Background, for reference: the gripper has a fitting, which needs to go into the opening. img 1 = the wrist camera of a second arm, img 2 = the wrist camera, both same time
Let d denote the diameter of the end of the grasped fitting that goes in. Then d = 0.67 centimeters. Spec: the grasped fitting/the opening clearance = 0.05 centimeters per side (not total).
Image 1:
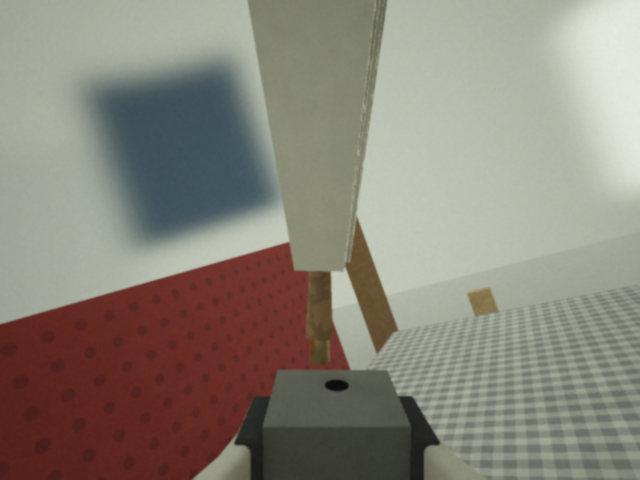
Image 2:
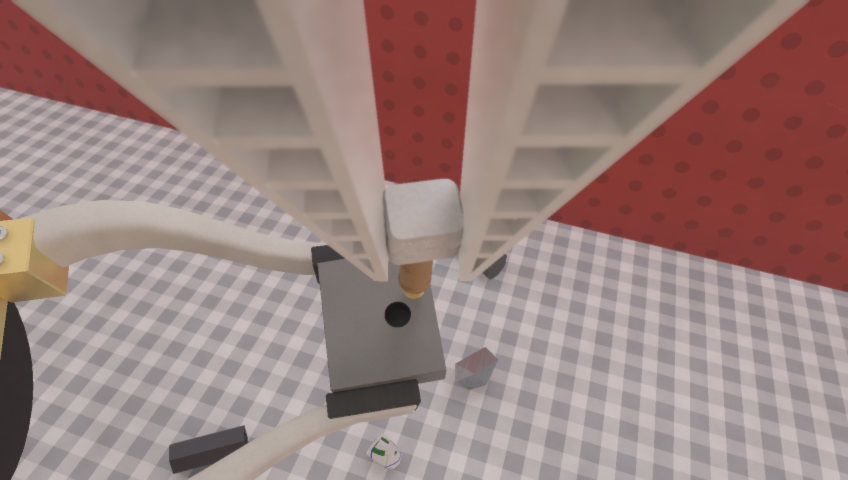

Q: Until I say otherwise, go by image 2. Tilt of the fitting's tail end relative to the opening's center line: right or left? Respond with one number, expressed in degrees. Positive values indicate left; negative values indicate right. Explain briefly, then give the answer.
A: Leading end at [413, 287]
50 mm back along its center line: [424, 208]
If it were straight, that would be at [407, 209]
The difference has a component of 16.8 px right
At about 5.05 px/mm, that's 16.8 / 5.05 = 3.3 mm
Its tail end leans asin(3.3 / 50) = 4° that way, so its leading end points left
Answer: -4
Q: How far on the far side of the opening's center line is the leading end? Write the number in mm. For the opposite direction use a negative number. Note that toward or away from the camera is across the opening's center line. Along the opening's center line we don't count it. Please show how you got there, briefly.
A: Image 2: leading end at [413, 287], opening at [397, 314]
Image 1: leading end at [319, 361], opening at [336, 385]
Let g be the gap along the axis, d the offset away from image 2's camera, and s the offset to the right in image 2
s ≈ 5.5 mm
In image 2 it looks 6.5 mm out along the axis: 0.27 g + 0.96 d - 0.06 s = 6.5
In image 1 it looks 7.2 mm out along the axis: 0.89 g - 0.01 d + 0.46 s = 7.2
Solving: g = 5.3 mm, d = 5.6 mm
Answer: 5.6
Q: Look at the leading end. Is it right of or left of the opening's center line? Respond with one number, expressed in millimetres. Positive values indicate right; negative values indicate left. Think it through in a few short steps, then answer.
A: Leading end at [413, 287], opening at [397, 314]
Gap along the axis ≈ 5.3 mm
Pushed straight in, it lands at [413, 293]
Its miss has a component of 19.0 px right
Scale that way ≈ 3.47 px/mm
Offset = 19.0 / 3.47 = 5.5 mm
Answer: 5.5
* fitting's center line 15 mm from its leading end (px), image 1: [319, 315]
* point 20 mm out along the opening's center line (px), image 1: [337, 322]
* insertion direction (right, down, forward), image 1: [0.00, 1.00, 0.09]
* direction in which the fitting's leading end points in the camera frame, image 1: [-0.01, 1.00, 0.02]
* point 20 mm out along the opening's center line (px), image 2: [393, 293]
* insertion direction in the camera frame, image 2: [0.01, 0.39, 0.92]
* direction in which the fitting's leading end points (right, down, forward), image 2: [-0.06, 0.39, 0.92]
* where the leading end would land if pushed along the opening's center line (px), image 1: [319, 376]
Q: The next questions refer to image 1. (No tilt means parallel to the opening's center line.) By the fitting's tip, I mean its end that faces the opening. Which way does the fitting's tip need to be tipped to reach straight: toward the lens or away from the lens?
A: Away from the lens, by 4°.
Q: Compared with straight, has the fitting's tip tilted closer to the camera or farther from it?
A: Closer to the camera.
